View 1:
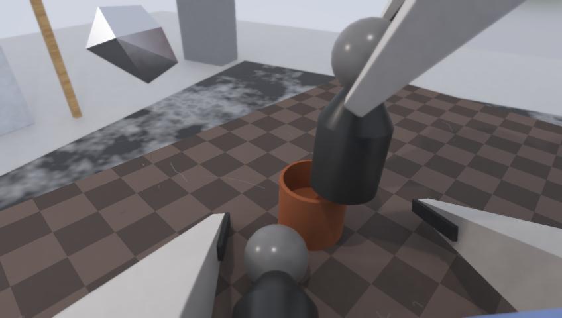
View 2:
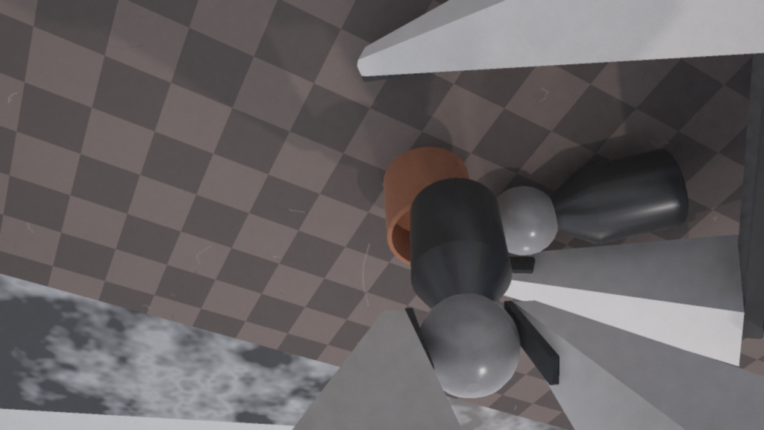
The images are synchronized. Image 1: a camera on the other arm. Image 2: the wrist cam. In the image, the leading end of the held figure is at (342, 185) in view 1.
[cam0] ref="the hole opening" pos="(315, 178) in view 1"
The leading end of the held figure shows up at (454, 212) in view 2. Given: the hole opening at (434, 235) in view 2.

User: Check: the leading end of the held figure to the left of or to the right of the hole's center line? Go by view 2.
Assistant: Right
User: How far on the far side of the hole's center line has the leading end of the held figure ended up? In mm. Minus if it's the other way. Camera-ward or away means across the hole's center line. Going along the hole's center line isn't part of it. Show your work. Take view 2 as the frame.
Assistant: View 2: leading end at (454, 212), hole at (434, 235)
View 1: leading end at (342, 185), hole at (315, 178)
Let g be the gap along the axis, d the offset away from view 2's camera, and s the offset to the right in view 2
s ≈ 6.6 mm
In view 2 it looks -5.3 mm out along the axis: 0.68 g + 0.73 d - 0.02 s = -5.3
In view 1 it looks 10.2 mm across the axis (right is positive): -1.0 d + 0.09 s = 10.2
Solving: g = 2.7 mm, d = -9.6 mm
=> -9.6
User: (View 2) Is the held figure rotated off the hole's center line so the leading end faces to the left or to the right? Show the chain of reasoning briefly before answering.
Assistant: Leading end at (454, 212)
50 mm back along its center line: (470, 360)
If it were straight, that would be at (485, 364)
The difference has a component of 14.9 px to the left
At about 4.75 px/mm, that's 14.9 / 4.75 = 3.1 mm
Its back end leans asin(3.1 / 50) = 4° that way, so its leading end points to the right
=> Right
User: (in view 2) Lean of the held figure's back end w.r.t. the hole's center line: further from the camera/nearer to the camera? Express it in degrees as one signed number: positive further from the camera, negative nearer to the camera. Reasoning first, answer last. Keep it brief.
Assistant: Leading end at (454, 212)
50 mm back along its center line: (470, 360)
If it were straight, that would be at (485, 364)
The difference has a component of 5.5 px nearer to the camera
At about 2.77 px/mm, that's 5.5 / 2.77 = 2.0 mm
Its back end leans asin(2.0 / 50) = 2° that way, so its leading end points further from the camera
=> -2
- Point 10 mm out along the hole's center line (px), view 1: (317, 157)
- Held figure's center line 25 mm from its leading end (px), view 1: (355, 122)
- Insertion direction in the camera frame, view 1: [-0.03, 0.83, 0.55]
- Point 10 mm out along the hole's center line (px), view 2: (438, 259)
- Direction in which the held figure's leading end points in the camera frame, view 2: [0.03, -0.63, 0.78]
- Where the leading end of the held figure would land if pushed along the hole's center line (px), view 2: (452, 206)
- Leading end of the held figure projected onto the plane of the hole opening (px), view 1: (341, 190)
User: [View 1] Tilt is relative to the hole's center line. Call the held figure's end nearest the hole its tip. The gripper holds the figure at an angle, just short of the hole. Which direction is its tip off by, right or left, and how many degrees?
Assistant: Left, 2 degrees
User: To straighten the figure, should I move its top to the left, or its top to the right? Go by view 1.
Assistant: Top to the left
